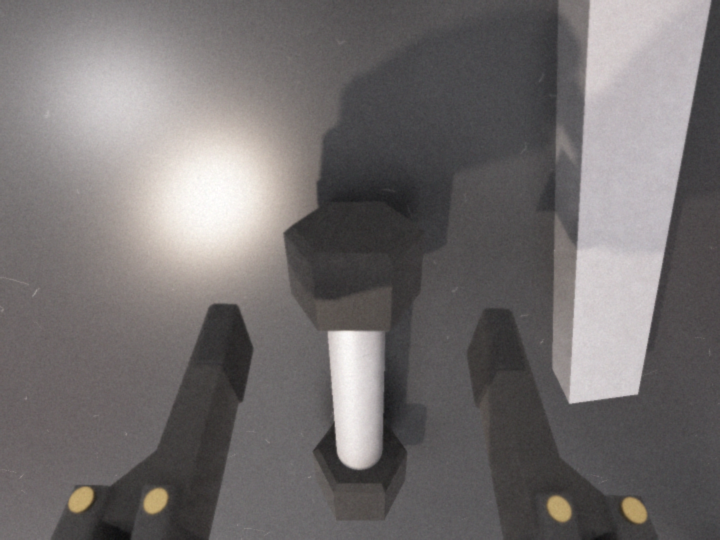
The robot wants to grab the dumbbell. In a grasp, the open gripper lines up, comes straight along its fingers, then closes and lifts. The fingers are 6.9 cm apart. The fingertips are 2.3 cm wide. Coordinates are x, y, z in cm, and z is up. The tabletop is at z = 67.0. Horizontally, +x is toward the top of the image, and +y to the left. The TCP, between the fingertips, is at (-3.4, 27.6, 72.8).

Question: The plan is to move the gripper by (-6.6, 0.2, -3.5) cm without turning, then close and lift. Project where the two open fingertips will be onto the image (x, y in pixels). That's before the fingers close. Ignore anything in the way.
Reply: (282, 385) and (432, 387)

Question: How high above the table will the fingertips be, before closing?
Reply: 2.3 cm

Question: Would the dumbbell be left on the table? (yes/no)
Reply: no

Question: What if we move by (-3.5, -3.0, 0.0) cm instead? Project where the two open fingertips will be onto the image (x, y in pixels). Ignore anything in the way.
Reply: (348, 403) and (545, 407)

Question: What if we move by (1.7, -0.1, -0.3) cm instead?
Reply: (244, 276) and (485, 281)
